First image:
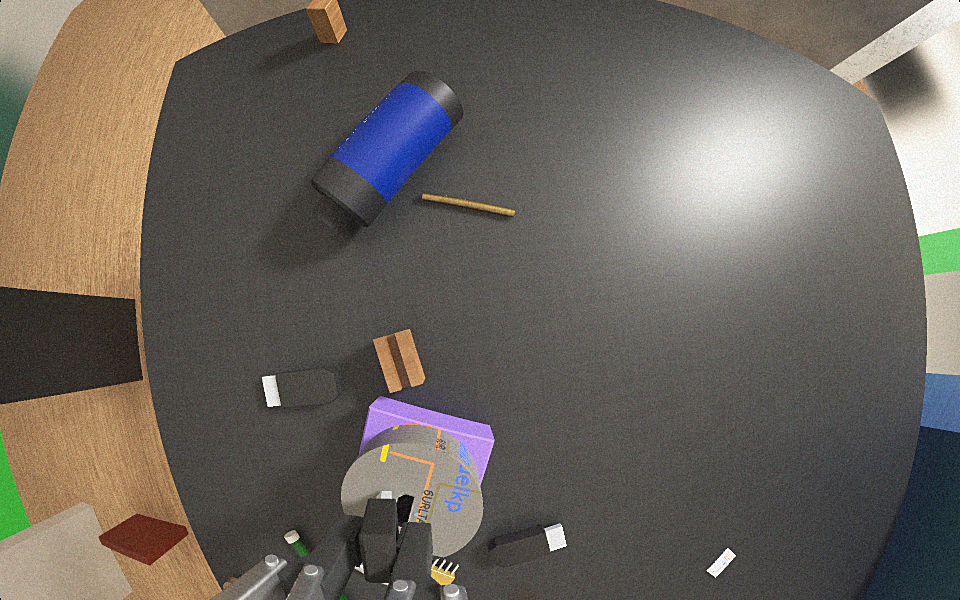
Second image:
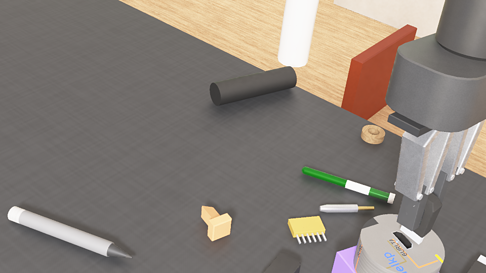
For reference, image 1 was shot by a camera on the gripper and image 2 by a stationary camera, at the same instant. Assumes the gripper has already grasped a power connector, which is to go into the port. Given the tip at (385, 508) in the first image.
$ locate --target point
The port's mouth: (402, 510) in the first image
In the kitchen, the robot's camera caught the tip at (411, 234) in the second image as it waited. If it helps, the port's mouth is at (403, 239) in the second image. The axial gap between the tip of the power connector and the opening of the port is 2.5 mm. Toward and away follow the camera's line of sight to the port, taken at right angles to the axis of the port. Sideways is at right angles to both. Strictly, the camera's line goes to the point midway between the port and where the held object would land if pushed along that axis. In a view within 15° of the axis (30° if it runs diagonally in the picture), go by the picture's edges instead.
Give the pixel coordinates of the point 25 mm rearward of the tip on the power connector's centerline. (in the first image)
(382, 532)

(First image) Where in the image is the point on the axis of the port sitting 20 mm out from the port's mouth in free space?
(396, 533)

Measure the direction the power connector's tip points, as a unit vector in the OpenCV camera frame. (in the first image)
[-0.20, 0.15, 0.97]

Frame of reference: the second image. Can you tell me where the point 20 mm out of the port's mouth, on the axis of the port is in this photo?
(409, 222)

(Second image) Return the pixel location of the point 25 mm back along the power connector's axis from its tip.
(419, 216)

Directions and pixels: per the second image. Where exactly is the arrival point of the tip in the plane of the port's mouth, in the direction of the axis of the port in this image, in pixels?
(411, 237)

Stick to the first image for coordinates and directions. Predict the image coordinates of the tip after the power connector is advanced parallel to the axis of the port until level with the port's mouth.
(386, 506)

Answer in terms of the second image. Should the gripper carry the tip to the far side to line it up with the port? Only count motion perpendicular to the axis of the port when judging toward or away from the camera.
no

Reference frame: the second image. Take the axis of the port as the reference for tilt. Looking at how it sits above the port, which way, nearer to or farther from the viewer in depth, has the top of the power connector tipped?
Toward the viewer

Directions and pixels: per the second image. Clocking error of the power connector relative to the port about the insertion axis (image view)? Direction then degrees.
CCW 16 deg

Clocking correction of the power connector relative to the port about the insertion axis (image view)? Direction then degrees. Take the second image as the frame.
CW 16 deg
